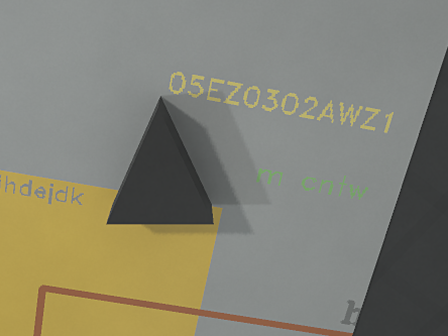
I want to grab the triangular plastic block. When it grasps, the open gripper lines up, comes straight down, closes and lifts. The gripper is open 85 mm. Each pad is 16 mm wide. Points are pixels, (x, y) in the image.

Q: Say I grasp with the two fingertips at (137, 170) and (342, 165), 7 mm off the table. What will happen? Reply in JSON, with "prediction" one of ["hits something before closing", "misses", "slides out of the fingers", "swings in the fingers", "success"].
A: {"prediction": "hits something before closing"}
